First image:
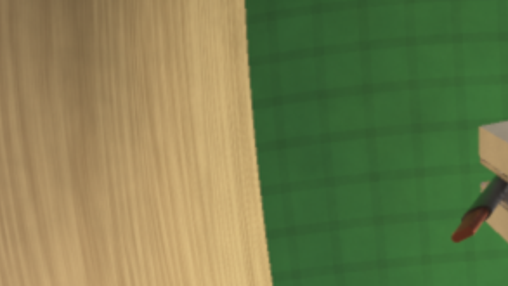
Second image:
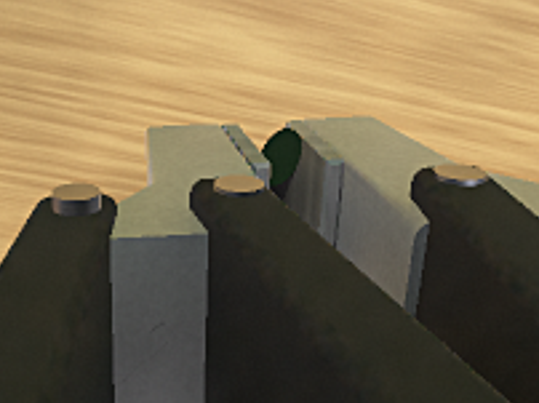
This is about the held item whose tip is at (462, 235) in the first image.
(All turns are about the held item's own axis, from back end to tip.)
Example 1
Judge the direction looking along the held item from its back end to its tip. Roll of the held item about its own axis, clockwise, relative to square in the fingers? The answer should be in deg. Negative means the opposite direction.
+30.1

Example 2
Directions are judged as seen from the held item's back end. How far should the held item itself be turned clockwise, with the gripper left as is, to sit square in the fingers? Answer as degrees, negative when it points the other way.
-30.1
